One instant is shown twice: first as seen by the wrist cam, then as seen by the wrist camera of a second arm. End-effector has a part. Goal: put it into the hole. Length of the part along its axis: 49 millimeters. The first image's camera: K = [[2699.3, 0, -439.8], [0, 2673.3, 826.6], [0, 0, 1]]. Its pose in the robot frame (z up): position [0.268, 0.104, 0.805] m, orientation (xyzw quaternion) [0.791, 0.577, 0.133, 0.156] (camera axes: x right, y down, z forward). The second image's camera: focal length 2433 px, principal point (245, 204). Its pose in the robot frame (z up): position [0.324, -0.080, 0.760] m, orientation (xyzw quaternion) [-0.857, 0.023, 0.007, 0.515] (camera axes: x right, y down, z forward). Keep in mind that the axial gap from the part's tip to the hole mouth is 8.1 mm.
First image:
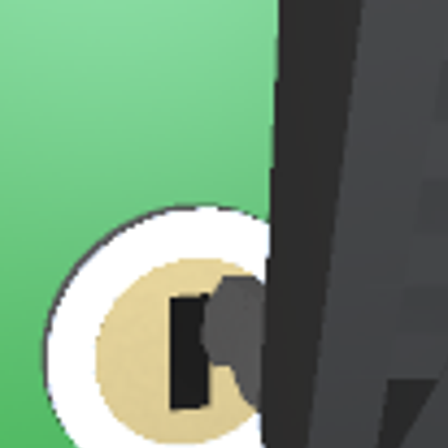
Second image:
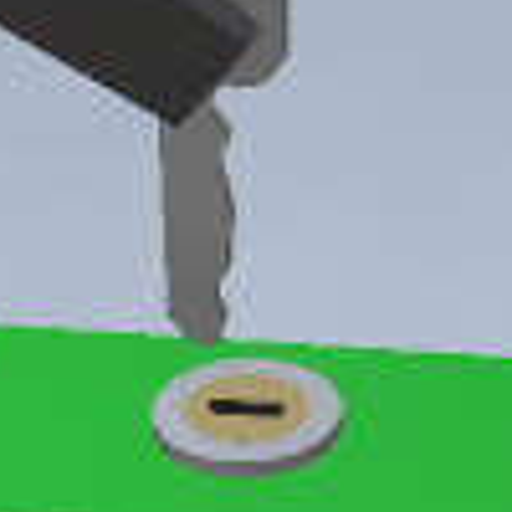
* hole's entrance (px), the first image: (190, 352)
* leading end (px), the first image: (219, 323)
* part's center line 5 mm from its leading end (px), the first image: (242, 340)
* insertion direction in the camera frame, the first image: [-0.03, -0.40, 0.92]
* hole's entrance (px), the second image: (246, 408)
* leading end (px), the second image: (206, 341)
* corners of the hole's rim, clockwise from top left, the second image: (210, 398), (286, 403), (282, 418), (205, 413)
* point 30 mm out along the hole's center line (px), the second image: (235, 156)
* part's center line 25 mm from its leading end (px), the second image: (197, 122)
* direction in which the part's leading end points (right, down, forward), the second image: [0.03, 0.90, 0.43]
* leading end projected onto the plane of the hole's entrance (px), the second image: (210, 406)
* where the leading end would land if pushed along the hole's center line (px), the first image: (190, 297)
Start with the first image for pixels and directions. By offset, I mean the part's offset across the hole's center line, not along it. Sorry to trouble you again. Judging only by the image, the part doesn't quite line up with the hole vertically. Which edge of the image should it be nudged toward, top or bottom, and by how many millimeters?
Bottom, 4 mm
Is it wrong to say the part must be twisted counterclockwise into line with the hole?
No
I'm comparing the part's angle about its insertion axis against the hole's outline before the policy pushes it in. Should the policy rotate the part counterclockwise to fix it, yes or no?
Yes.
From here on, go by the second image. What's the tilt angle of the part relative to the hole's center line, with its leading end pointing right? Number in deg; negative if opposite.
0
